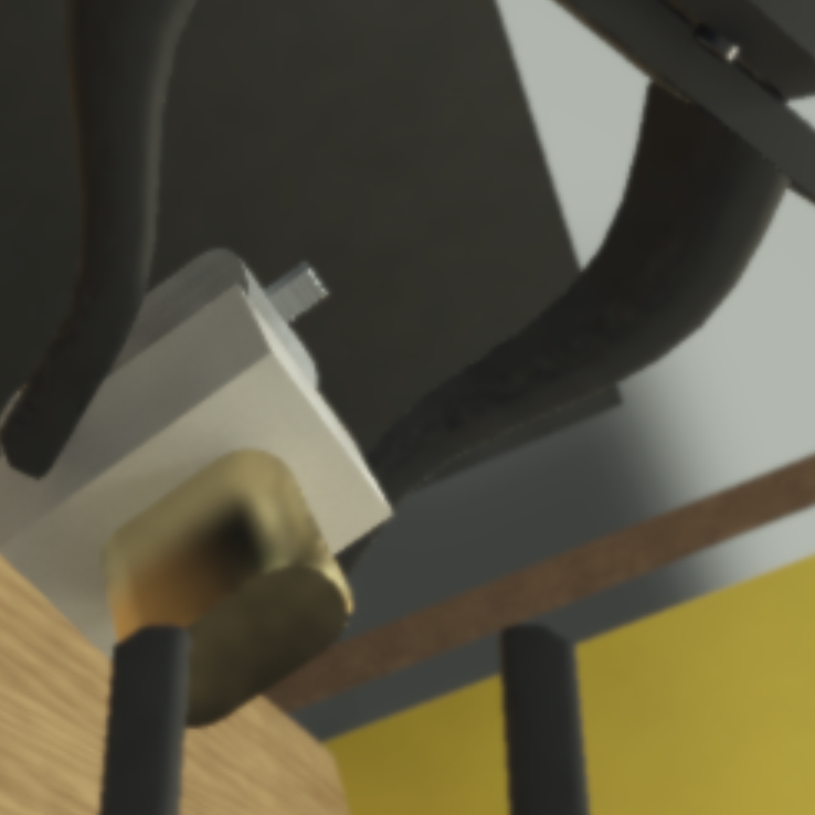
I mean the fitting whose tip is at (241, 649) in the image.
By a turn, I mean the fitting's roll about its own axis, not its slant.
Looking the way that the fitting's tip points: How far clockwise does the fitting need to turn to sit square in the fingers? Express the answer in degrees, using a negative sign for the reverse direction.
23
